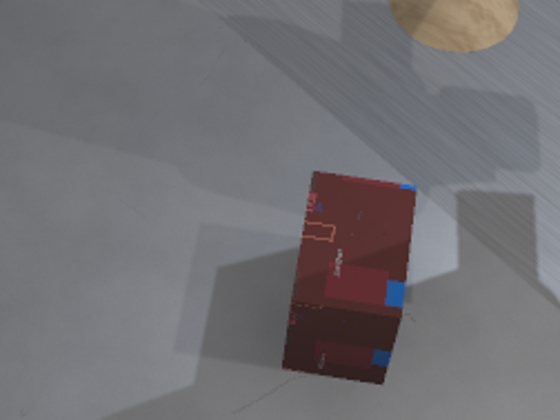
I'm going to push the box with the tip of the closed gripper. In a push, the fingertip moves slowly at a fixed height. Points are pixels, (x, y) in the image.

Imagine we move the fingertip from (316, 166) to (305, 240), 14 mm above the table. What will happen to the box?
It slides, and turns counterclockwise by about 15° (seen from above).

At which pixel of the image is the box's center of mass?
(348, 279)

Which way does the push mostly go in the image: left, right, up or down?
down
